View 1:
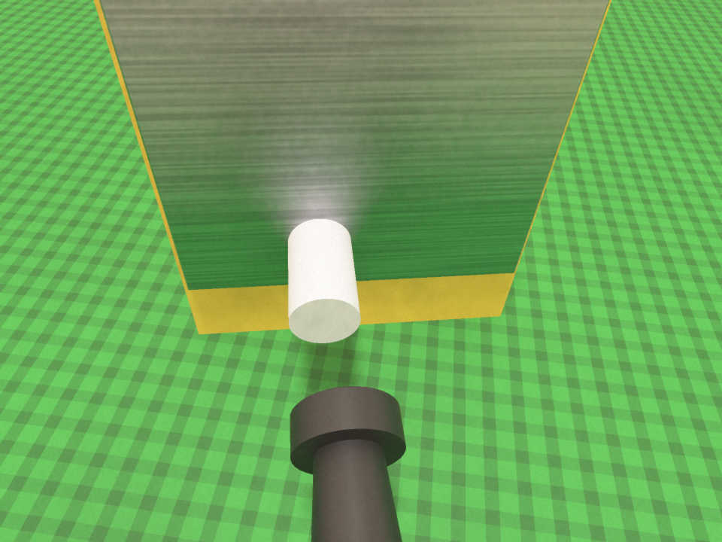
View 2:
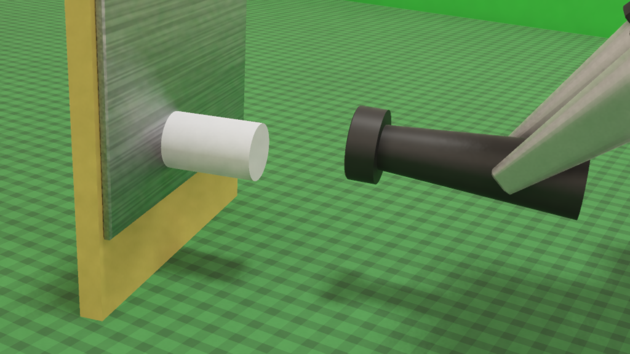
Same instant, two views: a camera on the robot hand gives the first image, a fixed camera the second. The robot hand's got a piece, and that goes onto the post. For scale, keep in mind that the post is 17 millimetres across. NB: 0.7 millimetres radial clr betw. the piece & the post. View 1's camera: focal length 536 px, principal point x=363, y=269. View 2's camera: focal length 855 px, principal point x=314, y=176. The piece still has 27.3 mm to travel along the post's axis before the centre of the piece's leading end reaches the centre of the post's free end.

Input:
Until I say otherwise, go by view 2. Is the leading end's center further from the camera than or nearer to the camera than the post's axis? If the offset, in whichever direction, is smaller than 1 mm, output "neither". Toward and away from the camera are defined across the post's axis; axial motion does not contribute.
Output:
neither
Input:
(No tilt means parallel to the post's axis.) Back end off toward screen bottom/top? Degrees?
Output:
Toward screen bottom, 1.7°
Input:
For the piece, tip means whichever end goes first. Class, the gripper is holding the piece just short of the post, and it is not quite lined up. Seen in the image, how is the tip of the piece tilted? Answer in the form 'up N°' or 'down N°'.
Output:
up 1.7°
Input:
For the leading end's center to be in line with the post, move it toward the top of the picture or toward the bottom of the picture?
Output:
Down
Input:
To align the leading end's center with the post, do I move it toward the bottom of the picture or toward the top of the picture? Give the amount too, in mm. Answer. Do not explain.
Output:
6.8 mm down
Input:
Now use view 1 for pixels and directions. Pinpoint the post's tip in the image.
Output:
x=324, y=321
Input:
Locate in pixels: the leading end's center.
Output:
x=345, y=413
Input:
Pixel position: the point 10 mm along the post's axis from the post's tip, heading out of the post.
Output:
x=327, y=357
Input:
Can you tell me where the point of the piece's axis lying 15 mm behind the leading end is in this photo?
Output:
x=352, y=492
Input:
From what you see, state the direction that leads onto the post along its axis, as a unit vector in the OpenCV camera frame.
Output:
[-0.10, -0.73, 0.68]
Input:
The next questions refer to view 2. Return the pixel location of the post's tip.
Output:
x=259, y=152
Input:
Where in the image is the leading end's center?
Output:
x=354, y=142
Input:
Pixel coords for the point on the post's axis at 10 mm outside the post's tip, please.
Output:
x=291, y=157
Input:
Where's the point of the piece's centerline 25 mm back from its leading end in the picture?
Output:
x=441, y=157
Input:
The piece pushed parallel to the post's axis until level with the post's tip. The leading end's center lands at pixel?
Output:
x=263, y=129
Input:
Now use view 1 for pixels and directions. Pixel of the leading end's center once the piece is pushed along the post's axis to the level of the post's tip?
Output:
x=335, y=304
